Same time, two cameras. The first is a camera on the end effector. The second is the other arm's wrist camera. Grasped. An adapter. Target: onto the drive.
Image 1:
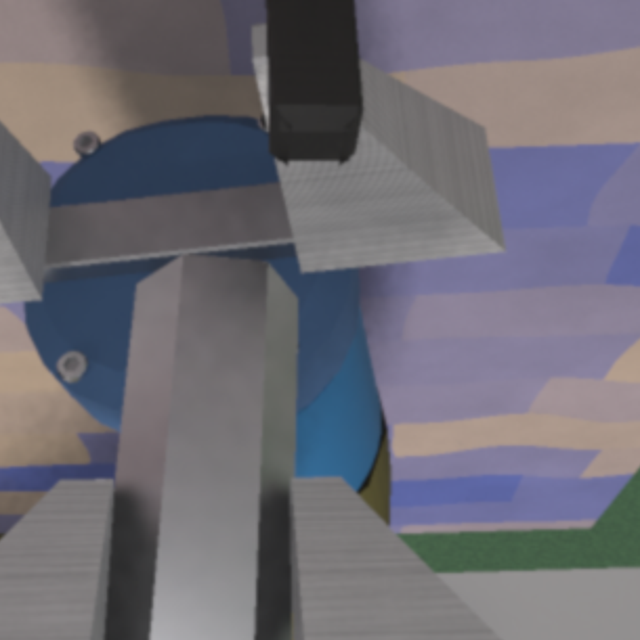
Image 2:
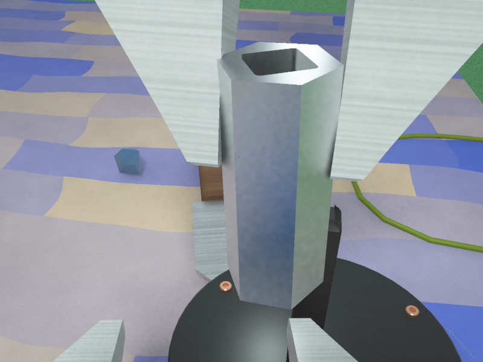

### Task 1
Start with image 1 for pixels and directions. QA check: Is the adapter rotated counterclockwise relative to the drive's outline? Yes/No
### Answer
Yes
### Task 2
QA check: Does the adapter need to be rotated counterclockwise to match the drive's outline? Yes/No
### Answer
No
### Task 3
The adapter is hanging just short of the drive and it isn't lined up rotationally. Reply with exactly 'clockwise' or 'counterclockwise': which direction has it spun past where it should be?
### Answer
counterclockwise
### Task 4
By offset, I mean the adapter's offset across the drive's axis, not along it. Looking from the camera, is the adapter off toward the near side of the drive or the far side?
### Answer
Far side
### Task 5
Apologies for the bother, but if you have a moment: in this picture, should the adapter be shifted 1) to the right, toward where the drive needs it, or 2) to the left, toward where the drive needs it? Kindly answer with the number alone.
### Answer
1
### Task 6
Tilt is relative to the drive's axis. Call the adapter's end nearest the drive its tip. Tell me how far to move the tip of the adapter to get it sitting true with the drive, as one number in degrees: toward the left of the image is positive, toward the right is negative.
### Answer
2.9°
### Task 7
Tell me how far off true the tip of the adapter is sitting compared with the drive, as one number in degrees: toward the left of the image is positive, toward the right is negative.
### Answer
-2.9°
